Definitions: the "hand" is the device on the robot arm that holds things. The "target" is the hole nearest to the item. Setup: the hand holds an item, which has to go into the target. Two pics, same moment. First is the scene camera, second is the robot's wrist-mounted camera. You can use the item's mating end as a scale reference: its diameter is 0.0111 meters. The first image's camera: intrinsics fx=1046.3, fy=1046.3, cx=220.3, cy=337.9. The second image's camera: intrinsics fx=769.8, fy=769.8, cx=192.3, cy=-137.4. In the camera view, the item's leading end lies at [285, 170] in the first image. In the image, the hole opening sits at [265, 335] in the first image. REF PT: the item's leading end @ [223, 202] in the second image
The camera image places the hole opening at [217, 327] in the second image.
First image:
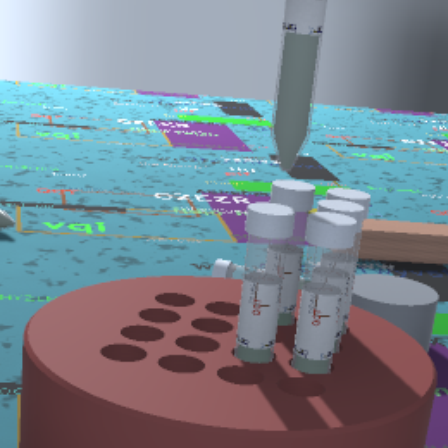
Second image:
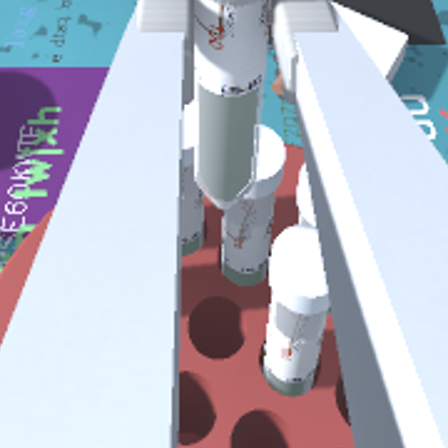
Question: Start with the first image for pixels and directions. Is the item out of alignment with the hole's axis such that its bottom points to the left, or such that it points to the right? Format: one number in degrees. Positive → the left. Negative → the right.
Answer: 0

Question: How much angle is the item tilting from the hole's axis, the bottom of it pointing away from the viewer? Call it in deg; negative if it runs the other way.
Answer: 0

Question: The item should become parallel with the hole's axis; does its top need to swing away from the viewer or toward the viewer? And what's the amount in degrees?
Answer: 0 deg

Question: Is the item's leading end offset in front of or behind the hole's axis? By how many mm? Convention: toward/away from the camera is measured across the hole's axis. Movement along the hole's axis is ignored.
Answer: 0 mm
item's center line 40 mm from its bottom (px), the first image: [303, 26]
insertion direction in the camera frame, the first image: [-0.10, 0.93, 0.36]
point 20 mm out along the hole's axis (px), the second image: [219, 282]
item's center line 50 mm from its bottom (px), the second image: [231, 14]
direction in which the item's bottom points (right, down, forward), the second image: [0.00, 0.81, 0.59]
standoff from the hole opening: 51 mm
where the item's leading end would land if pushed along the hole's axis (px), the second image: [218, 328]
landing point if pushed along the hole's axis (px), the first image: [264, 335]

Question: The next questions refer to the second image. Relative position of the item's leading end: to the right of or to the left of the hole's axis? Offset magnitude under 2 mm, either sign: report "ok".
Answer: ok
